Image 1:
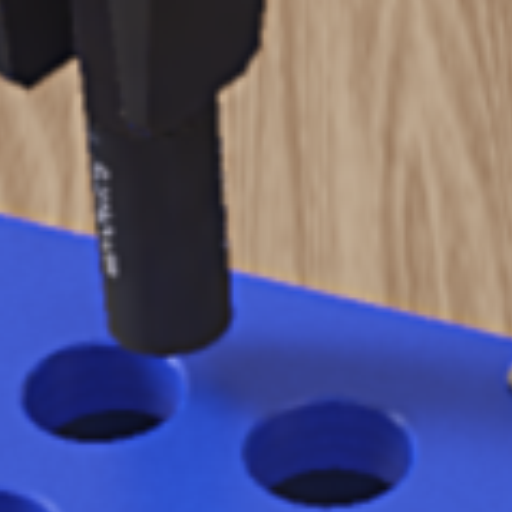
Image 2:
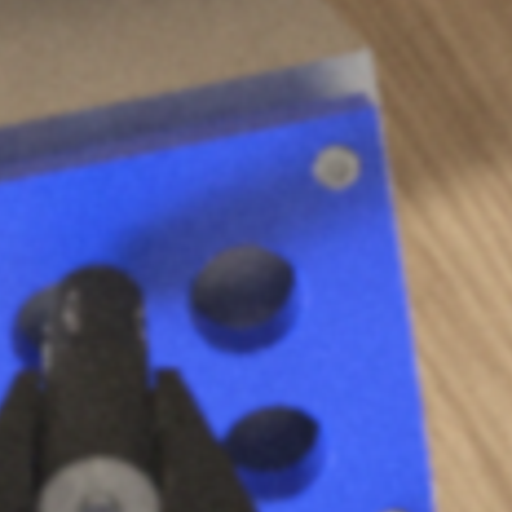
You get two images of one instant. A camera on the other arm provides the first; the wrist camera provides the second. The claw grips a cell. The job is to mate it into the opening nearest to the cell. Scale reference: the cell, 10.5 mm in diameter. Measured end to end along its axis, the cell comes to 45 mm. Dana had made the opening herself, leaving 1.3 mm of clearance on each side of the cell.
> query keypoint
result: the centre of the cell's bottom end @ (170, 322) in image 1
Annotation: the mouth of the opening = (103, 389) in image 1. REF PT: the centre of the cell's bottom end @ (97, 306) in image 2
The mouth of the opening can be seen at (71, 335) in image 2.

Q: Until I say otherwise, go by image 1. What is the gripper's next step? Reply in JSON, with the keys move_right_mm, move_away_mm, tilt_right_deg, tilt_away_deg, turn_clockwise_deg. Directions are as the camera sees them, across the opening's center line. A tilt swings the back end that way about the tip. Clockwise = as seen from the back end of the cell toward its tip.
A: {"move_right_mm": -5.9, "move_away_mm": -2.1, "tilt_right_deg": 0, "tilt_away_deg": 0, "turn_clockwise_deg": 0}
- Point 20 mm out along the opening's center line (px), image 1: (81, 187)
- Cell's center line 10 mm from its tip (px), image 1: (161, 222)
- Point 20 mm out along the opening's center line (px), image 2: (68, 414)
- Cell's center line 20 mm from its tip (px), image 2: (98, 384)
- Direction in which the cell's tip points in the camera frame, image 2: [0.01, -0.20, 0.98]
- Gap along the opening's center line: 0.0047 m
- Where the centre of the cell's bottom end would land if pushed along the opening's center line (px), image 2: (97, 290)
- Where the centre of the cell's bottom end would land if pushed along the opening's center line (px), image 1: (173, 367)
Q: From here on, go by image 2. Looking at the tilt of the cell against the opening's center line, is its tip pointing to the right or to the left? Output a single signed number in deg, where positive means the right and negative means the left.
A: 0
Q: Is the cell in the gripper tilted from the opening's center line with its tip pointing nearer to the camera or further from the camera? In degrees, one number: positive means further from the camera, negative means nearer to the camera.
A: 0
